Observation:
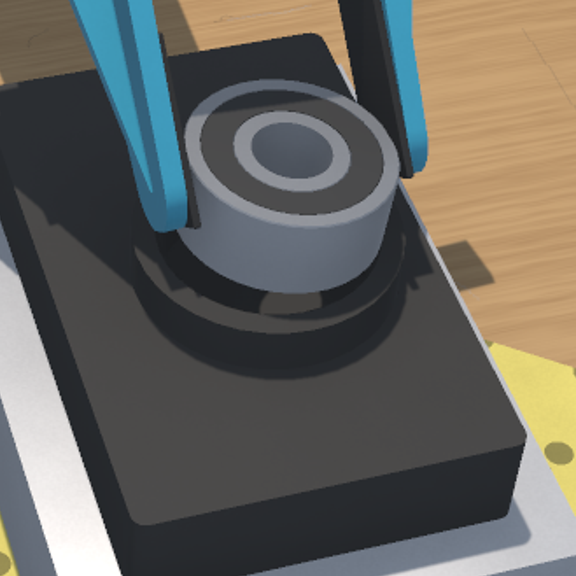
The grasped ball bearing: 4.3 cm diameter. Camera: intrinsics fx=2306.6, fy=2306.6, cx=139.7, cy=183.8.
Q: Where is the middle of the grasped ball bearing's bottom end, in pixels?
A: [277, 216]

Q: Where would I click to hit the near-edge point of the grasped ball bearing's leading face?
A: [269, 291]

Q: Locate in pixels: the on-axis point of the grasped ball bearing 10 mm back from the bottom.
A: [285, 180]

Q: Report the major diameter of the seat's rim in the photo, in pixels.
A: 218

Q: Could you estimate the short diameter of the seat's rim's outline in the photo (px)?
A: 156

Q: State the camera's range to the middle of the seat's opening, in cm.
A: 46.5 cm

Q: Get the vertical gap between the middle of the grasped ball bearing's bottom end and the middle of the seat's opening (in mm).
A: 2.1

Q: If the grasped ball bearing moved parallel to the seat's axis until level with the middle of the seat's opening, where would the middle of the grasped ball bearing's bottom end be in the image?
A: [276, 223]

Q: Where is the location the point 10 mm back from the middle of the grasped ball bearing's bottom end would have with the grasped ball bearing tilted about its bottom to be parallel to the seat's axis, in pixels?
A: [281, 181]

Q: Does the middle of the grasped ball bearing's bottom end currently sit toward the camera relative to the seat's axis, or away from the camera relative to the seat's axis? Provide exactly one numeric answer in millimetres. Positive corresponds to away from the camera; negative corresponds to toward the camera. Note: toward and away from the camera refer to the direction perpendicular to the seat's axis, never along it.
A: 2.0

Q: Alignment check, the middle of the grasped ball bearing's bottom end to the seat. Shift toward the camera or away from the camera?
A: Toward

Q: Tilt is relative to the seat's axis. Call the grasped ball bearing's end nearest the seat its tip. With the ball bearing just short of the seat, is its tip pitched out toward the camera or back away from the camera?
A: Out toward the camera

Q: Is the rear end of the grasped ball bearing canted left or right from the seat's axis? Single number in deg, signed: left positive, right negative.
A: -5

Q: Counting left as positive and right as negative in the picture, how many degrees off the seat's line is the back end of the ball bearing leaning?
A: -5°

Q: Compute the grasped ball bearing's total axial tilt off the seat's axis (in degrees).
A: 5
